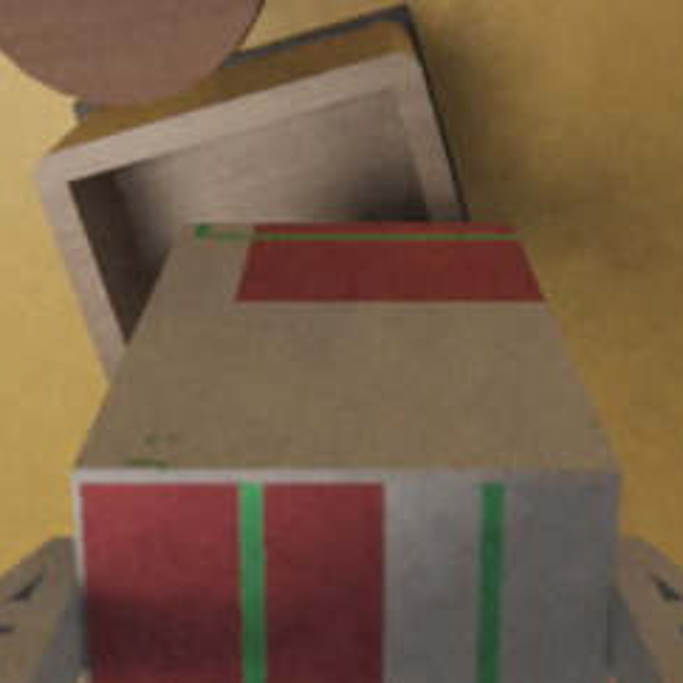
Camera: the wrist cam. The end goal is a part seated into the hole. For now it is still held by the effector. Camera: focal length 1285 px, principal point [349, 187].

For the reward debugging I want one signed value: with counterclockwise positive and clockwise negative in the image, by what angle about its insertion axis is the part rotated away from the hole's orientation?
-16.5°
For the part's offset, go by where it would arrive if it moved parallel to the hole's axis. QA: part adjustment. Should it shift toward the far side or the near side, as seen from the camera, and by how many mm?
Near side, 3 mm
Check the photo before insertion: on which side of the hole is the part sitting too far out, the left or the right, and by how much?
The right, 13 mm
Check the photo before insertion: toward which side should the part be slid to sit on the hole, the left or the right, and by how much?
The left, 13 mm
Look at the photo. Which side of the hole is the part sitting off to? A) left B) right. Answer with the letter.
B
